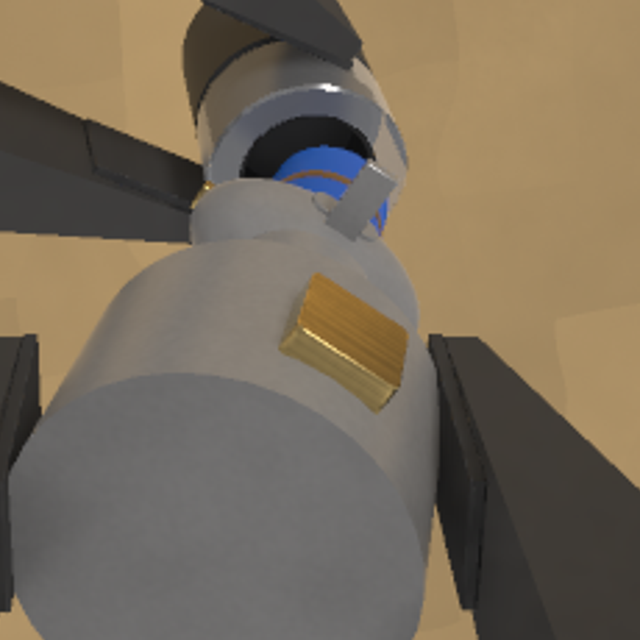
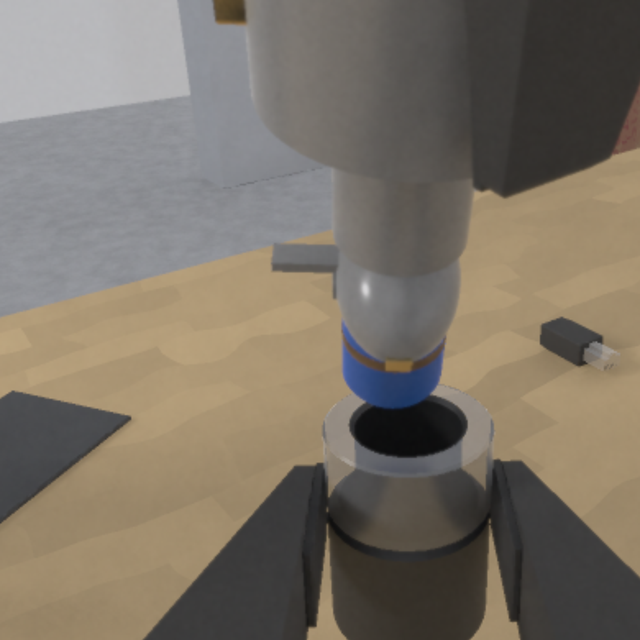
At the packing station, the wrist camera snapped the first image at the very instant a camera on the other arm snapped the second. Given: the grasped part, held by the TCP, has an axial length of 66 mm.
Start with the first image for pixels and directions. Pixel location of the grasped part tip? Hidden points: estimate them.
(329, 199)

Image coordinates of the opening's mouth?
(308, 176)

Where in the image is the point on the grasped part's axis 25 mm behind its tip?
(295, 301)

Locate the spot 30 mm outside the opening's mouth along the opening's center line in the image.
(357, 325)

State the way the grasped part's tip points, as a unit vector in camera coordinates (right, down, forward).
[0.19, -0.33, 0.92]

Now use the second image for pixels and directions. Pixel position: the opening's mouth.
(408, 422)

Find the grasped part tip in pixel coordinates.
(391, 370)

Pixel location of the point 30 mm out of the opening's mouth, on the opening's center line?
(407, 226)

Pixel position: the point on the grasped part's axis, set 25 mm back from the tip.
(400, 233)

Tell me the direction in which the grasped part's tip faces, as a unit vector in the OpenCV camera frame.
[-0.07, 0.70, 0.71]

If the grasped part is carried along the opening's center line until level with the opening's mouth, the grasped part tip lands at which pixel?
(392, 424)

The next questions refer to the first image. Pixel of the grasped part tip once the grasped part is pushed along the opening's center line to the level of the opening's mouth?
(315, 161)

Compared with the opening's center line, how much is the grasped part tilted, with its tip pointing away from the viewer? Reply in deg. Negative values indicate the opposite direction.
13

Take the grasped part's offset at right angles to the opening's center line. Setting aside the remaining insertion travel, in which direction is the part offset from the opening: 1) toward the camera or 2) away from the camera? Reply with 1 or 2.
1

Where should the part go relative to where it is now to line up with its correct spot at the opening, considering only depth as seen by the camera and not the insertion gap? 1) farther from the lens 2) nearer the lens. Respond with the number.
1

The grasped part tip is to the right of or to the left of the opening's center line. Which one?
Right

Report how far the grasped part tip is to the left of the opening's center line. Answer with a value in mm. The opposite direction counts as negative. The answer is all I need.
-1.5

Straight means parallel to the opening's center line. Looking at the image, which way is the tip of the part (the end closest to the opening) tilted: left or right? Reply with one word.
right

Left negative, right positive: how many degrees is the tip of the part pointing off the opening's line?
15°

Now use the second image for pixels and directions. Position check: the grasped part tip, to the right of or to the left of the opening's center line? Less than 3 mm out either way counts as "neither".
neither

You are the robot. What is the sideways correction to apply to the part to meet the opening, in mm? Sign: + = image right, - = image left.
+2.3 mm

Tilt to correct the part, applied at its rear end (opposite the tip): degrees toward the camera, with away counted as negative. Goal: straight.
-20°
